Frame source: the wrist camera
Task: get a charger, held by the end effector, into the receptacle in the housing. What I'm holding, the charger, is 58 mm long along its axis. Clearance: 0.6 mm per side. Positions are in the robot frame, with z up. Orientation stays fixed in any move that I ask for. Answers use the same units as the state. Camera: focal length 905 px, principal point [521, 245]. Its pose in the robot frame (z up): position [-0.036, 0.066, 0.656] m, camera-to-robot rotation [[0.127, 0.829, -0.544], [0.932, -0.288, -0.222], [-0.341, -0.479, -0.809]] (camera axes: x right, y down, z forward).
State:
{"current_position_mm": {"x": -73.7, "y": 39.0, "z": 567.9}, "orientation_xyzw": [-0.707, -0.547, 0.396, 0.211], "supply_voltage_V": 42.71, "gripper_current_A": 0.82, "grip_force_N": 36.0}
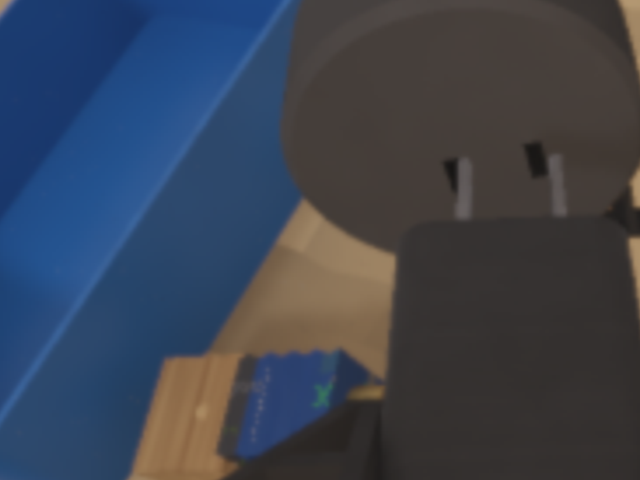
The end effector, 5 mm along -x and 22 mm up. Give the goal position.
{"x": -78.7, "y": 39.0, "z": 589.9}
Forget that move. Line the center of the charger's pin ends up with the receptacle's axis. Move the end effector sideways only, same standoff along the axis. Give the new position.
{"x": -72.8, "y": 34.7, "z": 561.0}
